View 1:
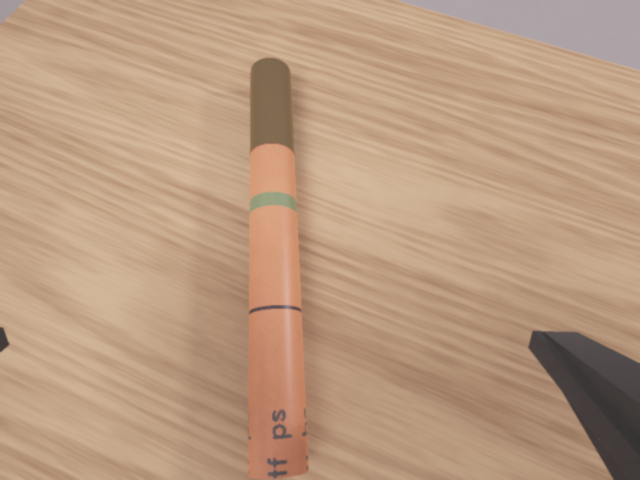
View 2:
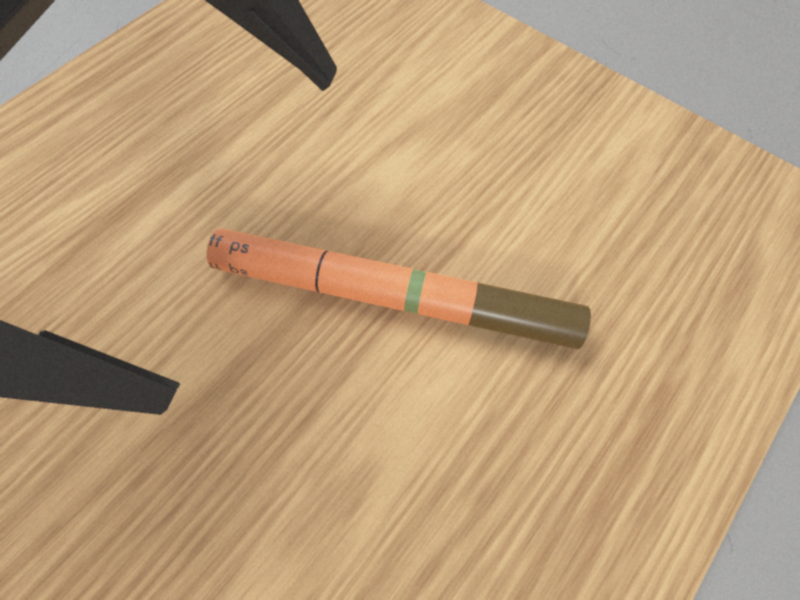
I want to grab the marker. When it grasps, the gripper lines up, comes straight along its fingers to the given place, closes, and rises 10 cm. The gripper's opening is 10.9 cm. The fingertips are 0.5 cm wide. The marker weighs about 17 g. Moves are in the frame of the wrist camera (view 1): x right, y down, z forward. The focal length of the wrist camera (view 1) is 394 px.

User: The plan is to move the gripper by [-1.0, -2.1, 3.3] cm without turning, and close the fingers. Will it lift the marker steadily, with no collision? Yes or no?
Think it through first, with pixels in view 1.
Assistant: Open fingertips: [62, 237] and [435, 239]
Their height above the table: 2.2 cm
Way in: clear.
Between the pads: nothing. They close 0.7 cm to the side of it.
Answer: No
